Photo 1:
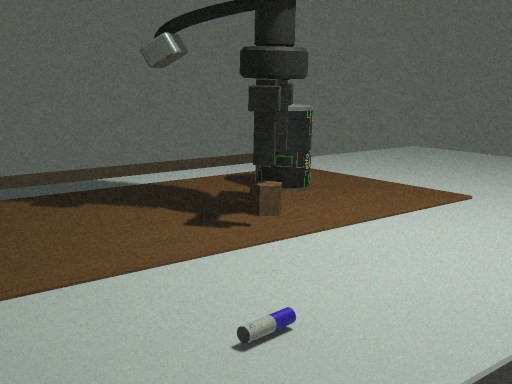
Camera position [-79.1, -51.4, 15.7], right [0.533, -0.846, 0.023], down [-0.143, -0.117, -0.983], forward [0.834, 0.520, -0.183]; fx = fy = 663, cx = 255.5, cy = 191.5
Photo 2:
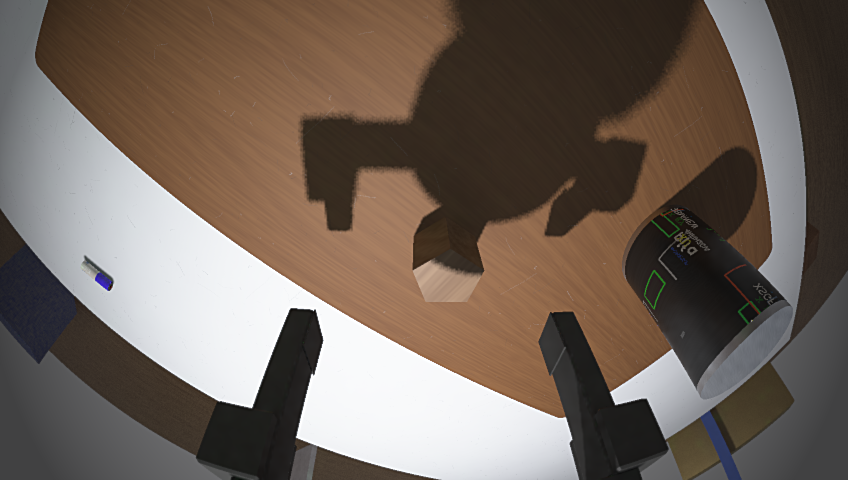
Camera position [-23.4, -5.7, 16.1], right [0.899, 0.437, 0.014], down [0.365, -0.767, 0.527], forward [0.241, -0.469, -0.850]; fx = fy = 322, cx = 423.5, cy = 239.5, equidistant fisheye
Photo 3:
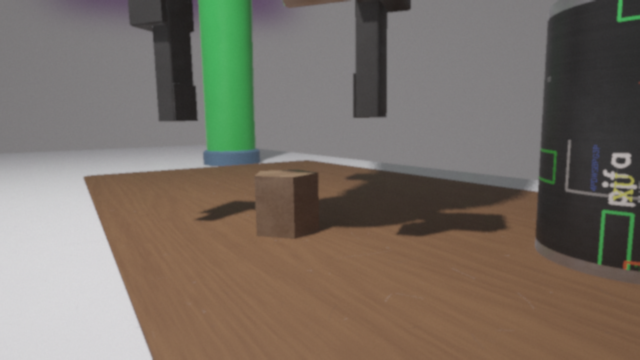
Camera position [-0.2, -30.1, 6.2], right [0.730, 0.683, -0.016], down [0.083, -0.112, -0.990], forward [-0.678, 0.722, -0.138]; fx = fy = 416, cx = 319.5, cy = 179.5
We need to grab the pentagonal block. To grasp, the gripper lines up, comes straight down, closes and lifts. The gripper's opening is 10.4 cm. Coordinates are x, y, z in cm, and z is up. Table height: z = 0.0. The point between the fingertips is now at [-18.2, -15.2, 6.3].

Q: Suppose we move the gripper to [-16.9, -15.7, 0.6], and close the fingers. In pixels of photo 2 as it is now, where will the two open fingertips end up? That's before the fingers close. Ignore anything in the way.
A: [360, 269] and [527, 271]

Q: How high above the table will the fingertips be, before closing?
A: 0.6 cm

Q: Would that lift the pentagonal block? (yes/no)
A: yes

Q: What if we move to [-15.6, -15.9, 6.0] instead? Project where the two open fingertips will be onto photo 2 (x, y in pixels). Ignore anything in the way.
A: [368, 346] and [567, 342]

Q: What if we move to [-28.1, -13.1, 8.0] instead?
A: [117, 229] and [345, 233]

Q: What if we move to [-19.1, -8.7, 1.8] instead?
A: [362, 158] and [574, 169]

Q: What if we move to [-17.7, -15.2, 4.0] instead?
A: [339, 294] and [537, 297]
